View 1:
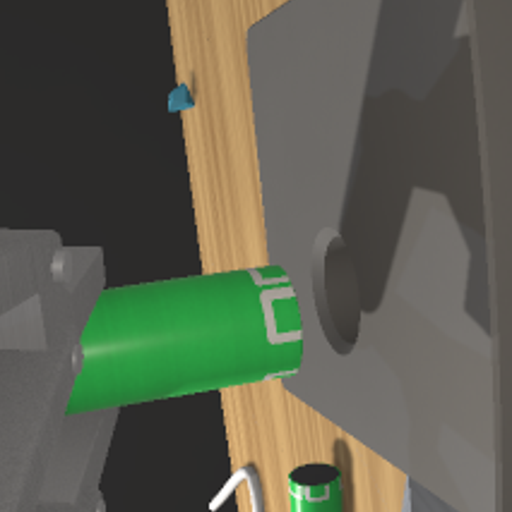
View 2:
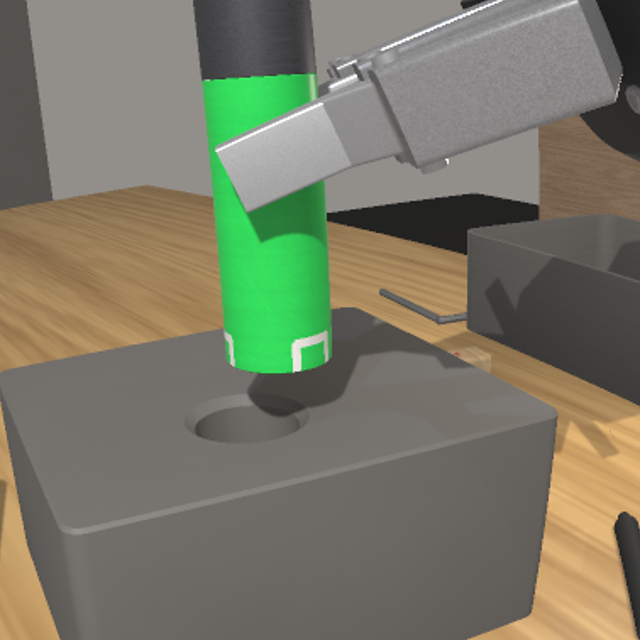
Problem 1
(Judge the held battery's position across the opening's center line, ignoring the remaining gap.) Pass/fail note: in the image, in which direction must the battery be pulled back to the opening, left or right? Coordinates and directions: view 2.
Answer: Left

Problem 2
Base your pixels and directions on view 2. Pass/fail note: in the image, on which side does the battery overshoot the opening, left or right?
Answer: Right
